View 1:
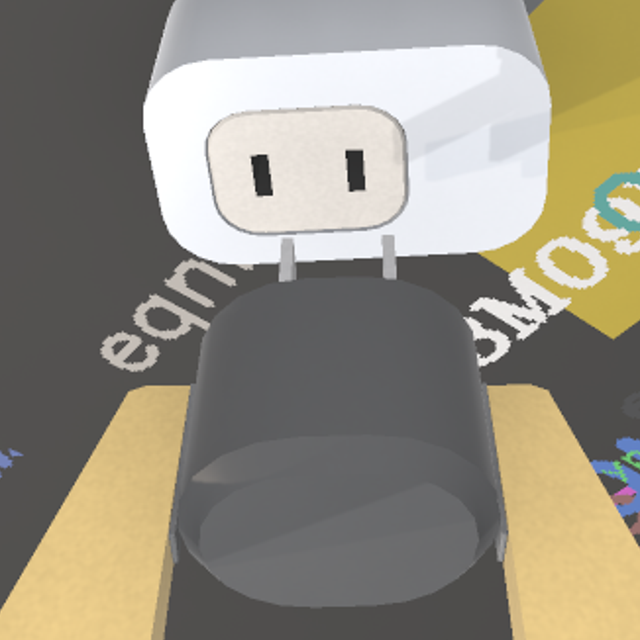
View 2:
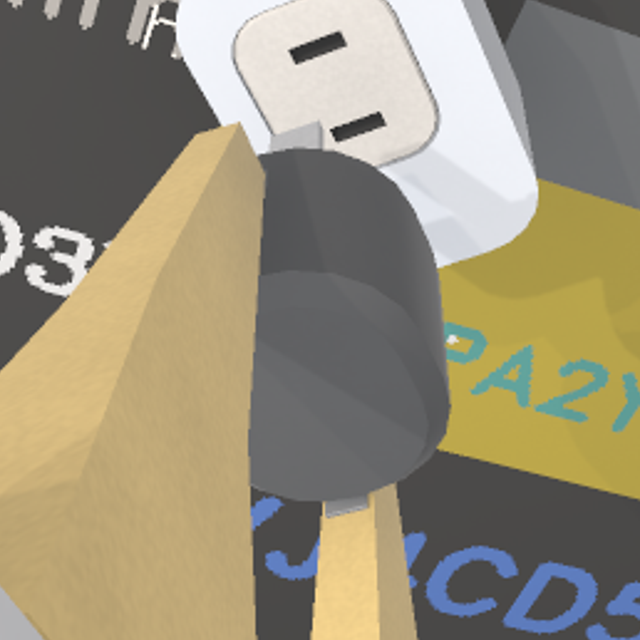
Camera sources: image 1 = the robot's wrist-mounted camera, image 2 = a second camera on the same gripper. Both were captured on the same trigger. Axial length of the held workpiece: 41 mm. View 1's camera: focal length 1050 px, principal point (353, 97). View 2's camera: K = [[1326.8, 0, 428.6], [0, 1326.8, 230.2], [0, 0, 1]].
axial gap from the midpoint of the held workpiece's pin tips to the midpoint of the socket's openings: 11.5 mm
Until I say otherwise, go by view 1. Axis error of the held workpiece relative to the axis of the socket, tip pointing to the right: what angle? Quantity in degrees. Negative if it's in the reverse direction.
0
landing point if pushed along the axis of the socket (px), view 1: (338, 195)
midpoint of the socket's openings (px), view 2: (338, 88)
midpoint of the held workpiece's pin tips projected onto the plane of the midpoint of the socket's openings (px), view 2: (320, 122)
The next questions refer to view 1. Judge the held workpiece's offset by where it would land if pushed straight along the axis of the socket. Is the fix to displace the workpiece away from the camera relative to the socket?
No
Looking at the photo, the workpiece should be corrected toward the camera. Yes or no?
Yes
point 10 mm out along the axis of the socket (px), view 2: (336, 130)
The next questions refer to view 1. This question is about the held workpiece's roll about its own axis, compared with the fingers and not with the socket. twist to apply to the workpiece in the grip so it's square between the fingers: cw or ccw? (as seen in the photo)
cw
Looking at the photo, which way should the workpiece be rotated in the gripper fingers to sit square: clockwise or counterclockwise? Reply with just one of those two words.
clockwise
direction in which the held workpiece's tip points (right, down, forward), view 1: [-0.01, -0.55, 0.83]
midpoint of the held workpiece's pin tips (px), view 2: (317, 172)
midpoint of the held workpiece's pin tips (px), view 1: (338, 252)
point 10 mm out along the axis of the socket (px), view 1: (306, 222)
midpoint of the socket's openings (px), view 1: (308, 173)
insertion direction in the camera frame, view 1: [-0.01, -0.56, 0.83]
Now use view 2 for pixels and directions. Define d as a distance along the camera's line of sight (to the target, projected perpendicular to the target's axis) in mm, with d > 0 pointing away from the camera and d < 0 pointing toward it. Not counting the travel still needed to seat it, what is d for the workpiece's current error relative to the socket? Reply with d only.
5.2
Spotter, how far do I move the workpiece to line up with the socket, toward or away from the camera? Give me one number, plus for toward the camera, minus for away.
+5.2 mm
